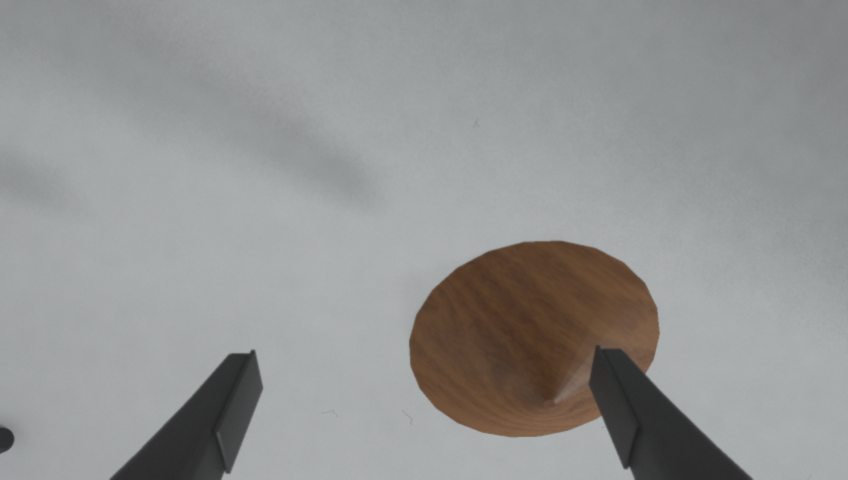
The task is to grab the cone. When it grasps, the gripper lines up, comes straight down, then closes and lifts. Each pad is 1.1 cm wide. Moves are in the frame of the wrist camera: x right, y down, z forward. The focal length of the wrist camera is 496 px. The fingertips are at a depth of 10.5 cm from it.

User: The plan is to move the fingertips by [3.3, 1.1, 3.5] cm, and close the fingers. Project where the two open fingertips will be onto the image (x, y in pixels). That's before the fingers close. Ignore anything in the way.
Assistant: [416, 376] and [666, 373]

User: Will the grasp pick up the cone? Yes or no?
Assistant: No
